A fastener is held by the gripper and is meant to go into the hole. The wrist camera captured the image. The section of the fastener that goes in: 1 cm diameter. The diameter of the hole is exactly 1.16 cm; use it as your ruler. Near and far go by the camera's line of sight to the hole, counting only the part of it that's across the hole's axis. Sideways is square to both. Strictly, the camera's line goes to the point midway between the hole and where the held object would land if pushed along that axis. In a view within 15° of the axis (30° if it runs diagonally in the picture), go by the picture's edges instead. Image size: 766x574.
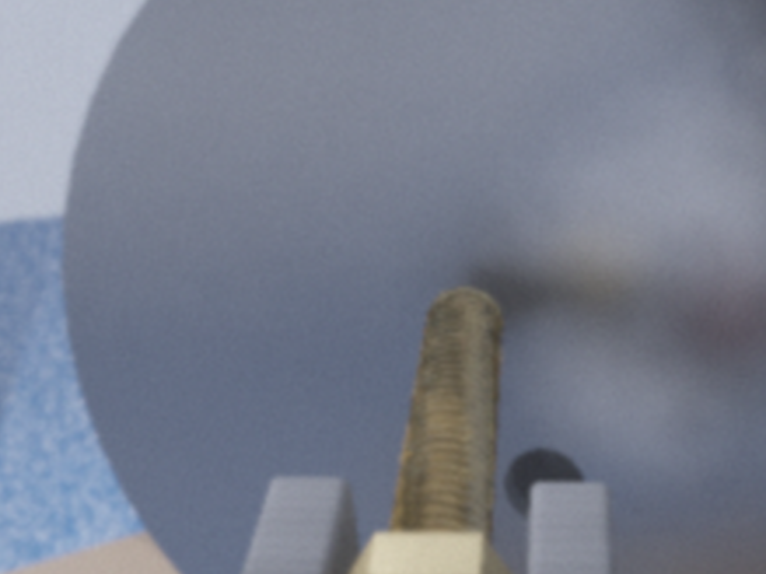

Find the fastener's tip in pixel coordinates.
(464, 320)
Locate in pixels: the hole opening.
(544, 486)
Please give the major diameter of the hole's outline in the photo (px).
83 px
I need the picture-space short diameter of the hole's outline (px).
74 px
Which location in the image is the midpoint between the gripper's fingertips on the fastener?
(444, 526)
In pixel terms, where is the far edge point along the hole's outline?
(524, 517)
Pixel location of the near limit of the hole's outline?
(564, 454)
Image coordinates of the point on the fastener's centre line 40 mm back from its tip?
(443, 515)
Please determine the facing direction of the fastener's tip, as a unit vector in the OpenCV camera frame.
[-0.02, -0.61, 0.79]
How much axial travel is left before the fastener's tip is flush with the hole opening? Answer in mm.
6.0 mm
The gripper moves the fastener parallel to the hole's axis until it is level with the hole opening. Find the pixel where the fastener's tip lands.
(475, 308)
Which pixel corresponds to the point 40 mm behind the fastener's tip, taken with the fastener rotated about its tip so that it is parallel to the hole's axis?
(364, 435)
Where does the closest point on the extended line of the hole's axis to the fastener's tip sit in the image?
(536, 504)
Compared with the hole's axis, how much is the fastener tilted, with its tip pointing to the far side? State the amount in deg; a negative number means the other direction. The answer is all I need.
-6
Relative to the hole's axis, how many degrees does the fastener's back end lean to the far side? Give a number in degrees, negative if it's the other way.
6
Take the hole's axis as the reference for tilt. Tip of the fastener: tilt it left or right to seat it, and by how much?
Right by 15°
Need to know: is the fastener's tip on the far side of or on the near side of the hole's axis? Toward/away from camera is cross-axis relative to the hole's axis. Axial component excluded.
Near side
